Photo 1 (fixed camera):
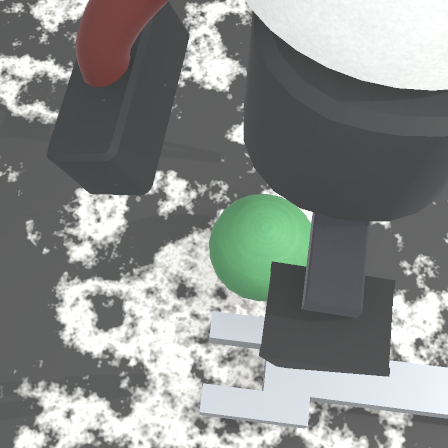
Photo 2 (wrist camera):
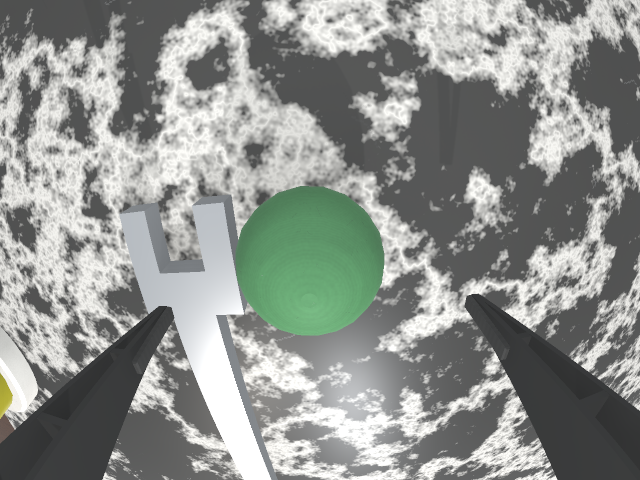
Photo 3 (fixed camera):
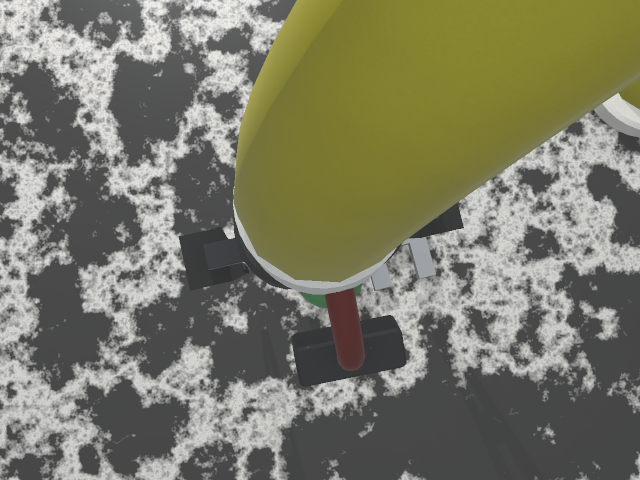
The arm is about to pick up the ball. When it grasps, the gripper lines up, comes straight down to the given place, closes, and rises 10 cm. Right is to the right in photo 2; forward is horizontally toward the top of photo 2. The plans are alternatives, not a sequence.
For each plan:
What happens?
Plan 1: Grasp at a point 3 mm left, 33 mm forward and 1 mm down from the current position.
It slips out as the fingers close.
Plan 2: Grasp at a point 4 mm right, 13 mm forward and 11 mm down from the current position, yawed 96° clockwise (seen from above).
It's held firmly, and lifts cleanly.
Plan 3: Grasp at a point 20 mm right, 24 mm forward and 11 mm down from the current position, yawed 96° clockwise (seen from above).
A finger catches its edge, and pushes it aside.
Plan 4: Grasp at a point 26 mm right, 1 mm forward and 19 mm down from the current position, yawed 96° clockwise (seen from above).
The fingers miss it, and close on air.
